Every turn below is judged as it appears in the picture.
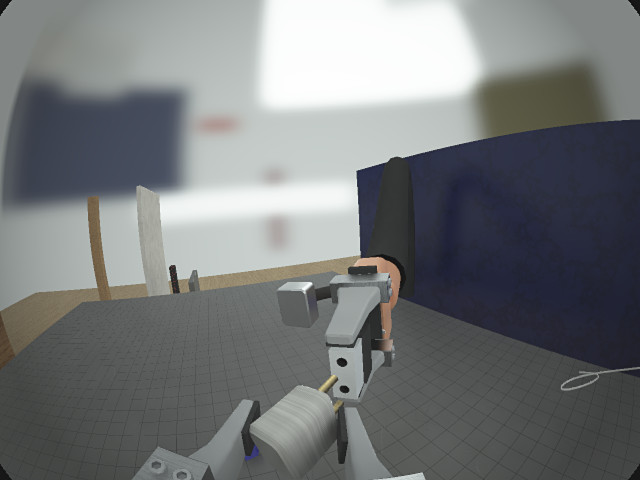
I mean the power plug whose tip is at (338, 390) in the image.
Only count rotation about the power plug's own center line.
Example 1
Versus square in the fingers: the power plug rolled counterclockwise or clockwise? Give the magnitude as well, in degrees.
17° counterclockwise
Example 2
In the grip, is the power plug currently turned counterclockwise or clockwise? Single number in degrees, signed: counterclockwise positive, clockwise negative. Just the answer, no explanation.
17
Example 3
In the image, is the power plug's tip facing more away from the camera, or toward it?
Away
